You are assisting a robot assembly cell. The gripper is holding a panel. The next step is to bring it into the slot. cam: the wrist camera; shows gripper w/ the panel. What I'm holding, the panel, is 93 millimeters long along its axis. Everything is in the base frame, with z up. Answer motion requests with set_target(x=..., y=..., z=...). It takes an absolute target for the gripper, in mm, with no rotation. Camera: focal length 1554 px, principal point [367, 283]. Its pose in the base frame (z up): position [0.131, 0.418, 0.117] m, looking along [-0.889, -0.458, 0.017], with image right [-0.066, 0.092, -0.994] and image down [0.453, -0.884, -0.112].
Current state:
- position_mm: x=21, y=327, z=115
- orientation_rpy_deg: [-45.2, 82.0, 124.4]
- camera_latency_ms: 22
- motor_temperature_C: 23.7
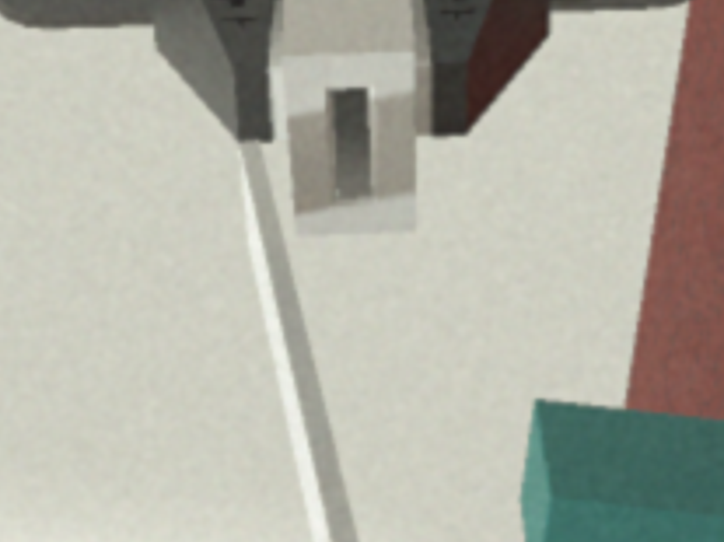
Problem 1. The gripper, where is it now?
x=21, y=327, z=115

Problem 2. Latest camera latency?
22 ms

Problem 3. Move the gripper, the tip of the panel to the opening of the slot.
set_target(x=18, y=333, z=104)
